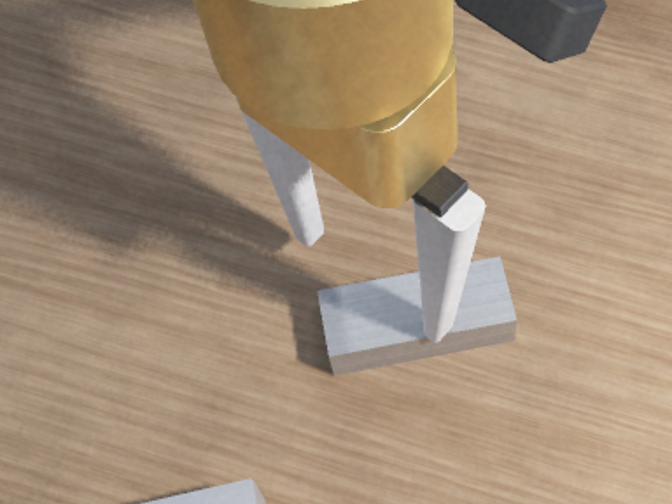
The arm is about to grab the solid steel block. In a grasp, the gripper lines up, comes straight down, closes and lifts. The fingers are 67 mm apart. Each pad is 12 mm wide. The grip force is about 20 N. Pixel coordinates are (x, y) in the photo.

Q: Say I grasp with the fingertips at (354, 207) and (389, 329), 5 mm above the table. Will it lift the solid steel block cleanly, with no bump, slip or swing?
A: No.
